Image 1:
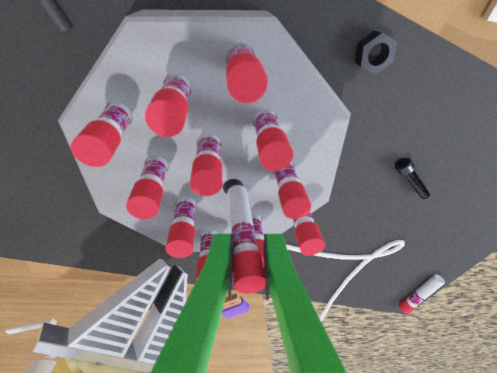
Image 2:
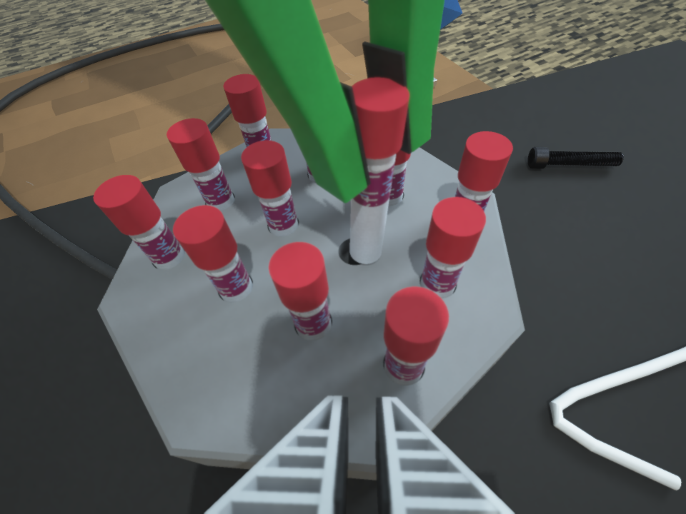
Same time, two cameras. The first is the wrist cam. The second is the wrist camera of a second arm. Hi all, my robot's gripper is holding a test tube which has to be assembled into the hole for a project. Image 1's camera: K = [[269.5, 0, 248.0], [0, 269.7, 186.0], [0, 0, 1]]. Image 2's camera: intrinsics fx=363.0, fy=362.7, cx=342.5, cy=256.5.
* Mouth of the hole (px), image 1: x=233, y=187
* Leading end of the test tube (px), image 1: x=237, y=191
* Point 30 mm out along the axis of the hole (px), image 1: x=235, y=219
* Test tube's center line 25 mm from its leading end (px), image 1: x=240, y=218
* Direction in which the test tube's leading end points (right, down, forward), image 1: [-0.13, -0.63, 0.77]
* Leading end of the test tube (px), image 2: x=365, y=252
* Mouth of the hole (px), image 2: x=355, y=251
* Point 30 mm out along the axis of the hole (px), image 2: x=352, y=199
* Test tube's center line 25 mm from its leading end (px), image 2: x=369, y=210
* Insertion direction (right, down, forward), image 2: [0.05, 0.57, 0.82]
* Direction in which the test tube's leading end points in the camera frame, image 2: [0.00, 0.58, 0.82]
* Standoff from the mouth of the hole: 0 mm
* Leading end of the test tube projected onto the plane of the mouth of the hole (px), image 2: x=365, y=253
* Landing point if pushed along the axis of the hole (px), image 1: x=236, y=191

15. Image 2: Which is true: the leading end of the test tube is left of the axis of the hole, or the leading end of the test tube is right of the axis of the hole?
Right

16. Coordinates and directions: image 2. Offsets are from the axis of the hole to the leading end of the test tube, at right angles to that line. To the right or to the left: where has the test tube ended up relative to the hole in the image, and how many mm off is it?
To the right, 4 mm

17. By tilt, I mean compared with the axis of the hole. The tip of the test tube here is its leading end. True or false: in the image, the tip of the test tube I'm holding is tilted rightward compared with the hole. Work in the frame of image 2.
False

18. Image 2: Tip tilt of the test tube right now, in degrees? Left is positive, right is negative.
+3°

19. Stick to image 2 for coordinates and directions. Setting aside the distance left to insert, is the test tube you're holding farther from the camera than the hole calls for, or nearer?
Nearer

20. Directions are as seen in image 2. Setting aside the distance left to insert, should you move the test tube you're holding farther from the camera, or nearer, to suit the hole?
Farther

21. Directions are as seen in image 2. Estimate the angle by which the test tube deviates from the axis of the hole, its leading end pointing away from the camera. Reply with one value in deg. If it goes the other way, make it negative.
0
